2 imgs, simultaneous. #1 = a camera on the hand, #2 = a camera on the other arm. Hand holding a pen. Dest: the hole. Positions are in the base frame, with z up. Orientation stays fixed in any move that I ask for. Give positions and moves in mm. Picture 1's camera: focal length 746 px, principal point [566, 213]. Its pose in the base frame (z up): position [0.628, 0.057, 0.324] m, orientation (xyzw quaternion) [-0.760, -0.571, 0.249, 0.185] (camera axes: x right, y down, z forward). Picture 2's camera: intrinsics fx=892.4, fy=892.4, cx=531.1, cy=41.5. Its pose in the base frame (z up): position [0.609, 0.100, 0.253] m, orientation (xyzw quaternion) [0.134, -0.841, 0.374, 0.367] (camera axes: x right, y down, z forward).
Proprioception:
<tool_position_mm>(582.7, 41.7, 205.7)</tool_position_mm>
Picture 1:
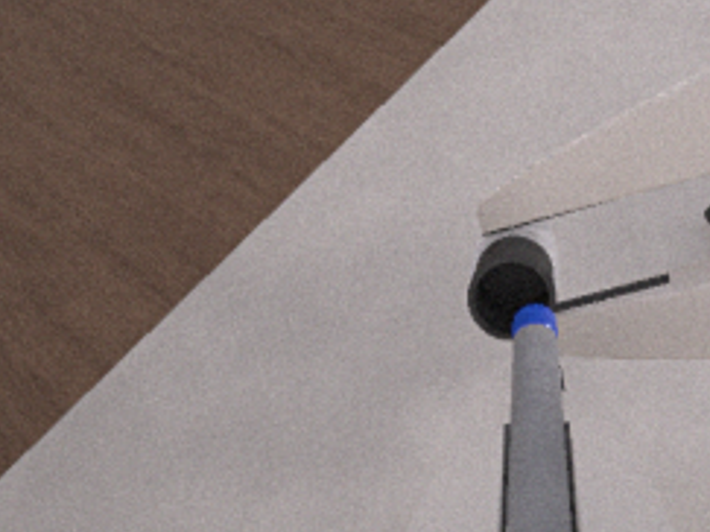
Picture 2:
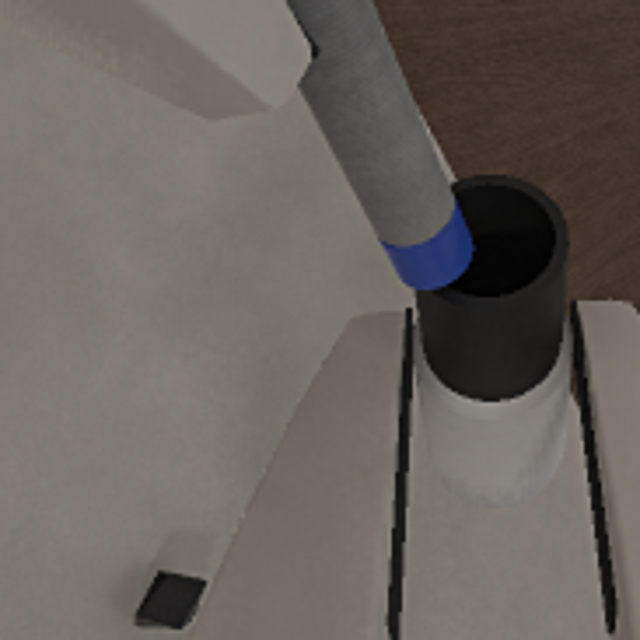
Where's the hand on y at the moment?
41.7 mm
